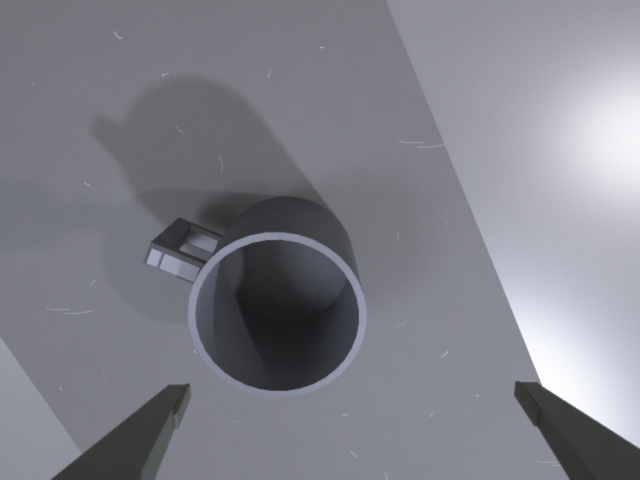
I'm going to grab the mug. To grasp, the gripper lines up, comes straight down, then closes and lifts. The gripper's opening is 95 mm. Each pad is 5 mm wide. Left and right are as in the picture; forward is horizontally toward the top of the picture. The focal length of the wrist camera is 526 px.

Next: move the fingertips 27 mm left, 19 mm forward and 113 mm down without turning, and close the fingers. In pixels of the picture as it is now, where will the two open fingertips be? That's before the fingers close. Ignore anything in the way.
(186, 231) and (379, 230)

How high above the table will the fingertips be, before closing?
69 mm

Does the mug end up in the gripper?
No

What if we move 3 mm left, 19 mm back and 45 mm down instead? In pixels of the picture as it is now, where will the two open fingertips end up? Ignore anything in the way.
(212, 371) and (459, 369)

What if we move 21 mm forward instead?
(186, 325) and (521, 322)

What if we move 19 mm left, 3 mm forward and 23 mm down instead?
(149, 345) and (434, 343)

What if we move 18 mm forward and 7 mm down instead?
(192, 325) and (511, 323)

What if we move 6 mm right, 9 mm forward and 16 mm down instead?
(218, 336) and (516, 333)

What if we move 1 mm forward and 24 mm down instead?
(207, 349) and (488, 347)

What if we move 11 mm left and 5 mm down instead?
(157, 381) and (470, 379)

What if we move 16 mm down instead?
(202, 363) and (496, 361)
